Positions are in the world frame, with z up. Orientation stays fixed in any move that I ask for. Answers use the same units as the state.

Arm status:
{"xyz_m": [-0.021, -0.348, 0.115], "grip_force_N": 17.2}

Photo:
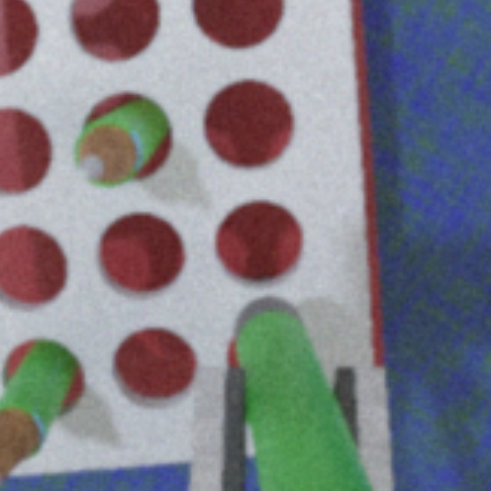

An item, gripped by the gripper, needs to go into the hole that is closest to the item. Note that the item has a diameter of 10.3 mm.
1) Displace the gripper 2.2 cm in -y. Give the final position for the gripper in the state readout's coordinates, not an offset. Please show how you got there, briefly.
Now at [-0.021, -0.348, 0.115]
Move by [0.000, -0.022, 0.000]
x: -0.021 + 0.000 = -0.021
y: -0.348 - 0.022 = -0.370
z: 0.115 + 0.000 = 0.115
Final answer: [-0.021, -0.370, 0.115]
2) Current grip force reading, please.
17.2 N
